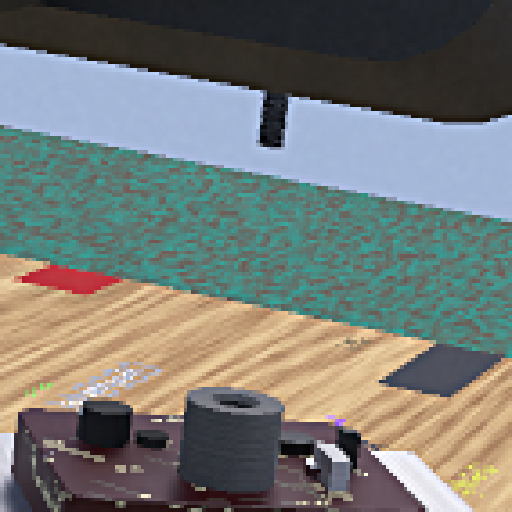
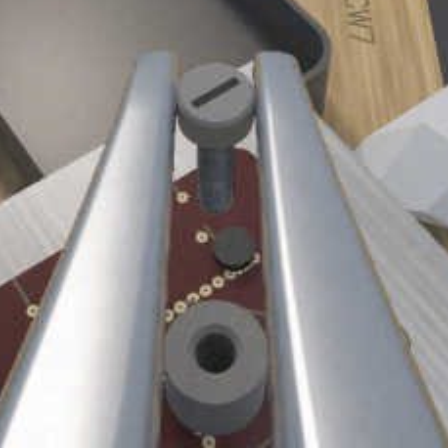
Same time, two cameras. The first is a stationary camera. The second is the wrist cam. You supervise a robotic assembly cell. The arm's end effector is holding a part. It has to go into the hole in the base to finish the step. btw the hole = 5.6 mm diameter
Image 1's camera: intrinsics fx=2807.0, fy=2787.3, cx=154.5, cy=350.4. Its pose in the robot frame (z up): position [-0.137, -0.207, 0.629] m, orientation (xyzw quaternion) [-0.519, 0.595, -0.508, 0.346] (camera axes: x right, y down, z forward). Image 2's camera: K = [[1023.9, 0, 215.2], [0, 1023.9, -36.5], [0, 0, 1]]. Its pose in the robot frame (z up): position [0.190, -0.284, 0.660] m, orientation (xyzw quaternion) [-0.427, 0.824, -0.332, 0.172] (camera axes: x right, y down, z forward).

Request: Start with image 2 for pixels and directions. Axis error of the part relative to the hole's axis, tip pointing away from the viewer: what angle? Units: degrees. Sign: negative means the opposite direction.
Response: 0
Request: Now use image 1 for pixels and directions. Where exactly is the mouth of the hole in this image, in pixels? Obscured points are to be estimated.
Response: (235, 400)
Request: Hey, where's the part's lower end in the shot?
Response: (270, 145)
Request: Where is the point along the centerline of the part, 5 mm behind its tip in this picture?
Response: (274, 110)
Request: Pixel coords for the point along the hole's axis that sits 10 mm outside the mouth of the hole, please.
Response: (244, 333)
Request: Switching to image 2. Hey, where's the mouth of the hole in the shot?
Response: (215, 350)
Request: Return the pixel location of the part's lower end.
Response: (215, 198)
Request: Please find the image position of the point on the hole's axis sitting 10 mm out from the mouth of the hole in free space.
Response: (215, 317)
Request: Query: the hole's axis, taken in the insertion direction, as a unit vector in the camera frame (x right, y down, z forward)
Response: [0.00, 0.69, 0.72]
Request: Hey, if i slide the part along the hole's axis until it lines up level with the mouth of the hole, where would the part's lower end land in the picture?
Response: (215, 345)
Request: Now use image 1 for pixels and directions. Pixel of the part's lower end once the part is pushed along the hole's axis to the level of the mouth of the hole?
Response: (237, 399)
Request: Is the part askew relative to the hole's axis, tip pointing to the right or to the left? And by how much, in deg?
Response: 0°
